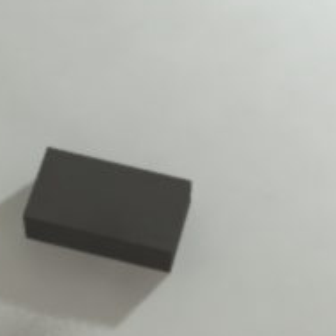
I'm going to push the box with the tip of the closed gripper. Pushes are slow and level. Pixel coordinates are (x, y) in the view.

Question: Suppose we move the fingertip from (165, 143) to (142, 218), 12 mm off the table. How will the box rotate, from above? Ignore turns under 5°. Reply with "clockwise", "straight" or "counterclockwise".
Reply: clockwise
